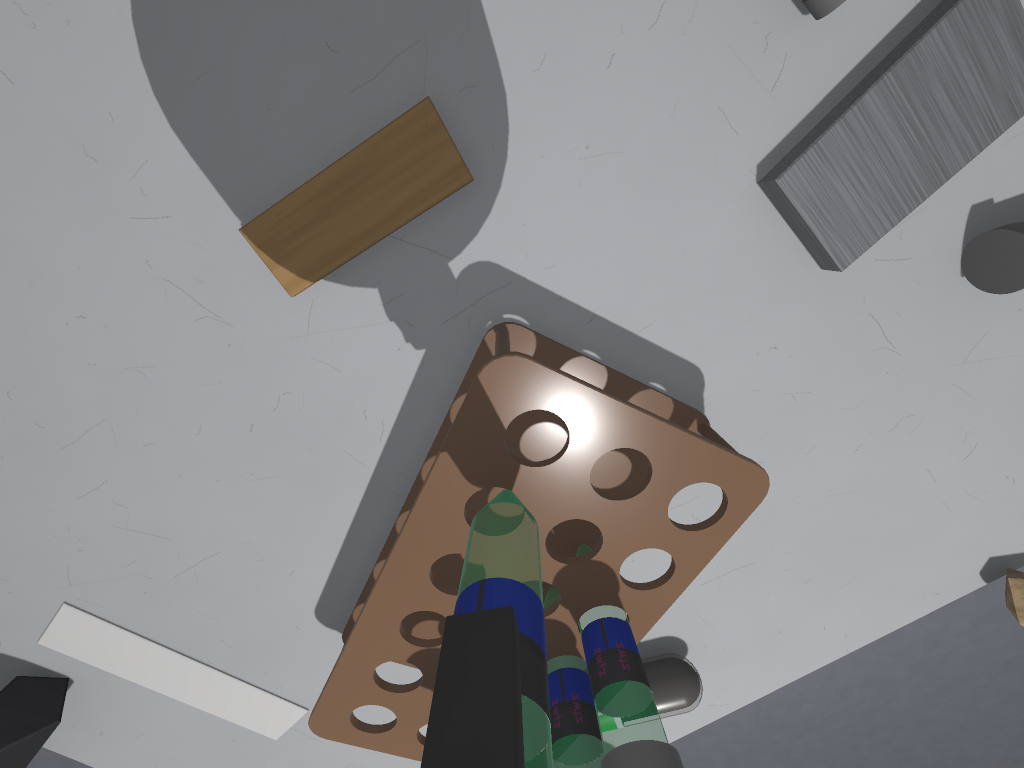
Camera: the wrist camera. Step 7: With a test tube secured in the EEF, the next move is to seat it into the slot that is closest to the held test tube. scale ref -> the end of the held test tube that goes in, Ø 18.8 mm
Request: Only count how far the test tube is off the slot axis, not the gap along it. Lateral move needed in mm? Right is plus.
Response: -4.0 mm
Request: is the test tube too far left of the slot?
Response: no
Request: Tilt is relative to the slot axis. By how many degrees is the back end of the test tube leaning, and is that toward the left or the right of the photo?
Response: 3°, toward the left.
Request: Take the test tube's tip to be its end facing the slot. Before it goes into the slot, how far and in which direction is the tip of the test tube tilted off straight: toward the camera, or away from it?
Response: 4° away from the camera
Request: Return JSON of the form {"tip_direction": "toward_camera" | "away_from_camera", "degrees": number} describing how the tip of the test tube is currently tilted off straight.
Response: {"tip_direction": "away_from_camera", "degrees": 4}
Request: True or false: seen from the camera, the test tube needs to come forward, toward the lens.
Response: False
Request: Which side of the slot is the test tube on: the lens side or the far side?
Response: the lens side
